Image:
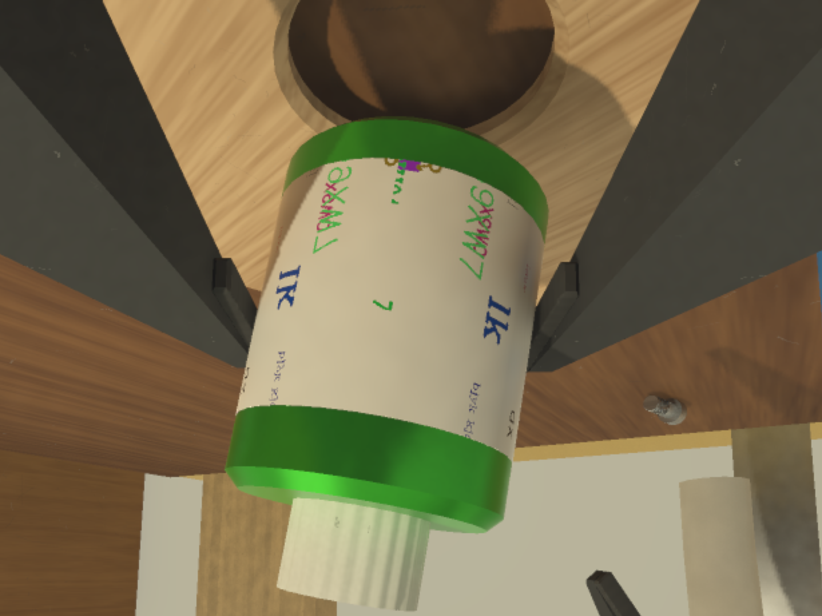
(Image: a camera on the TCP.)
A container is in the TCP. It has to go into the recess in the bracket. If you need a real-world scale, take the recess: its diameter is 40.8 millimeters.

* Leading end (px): [418, 197]
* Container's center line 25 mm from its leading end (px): [389, 358]
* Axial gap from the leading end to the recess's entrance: 21.3 mm
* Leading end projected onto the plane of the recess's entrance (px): [419, 68]

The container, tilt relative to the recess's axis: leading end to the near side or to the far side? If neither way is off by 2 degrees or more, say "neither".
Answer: neither

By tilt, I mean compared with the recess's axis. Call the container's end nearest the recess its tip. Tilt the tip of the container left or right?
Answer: Left

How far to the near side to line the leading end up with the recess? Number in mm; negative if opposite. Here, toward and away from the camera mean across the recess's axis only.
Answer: -1.3

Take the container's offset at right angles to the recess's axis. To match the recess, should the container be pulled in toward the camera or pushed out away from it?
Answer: Pushed out
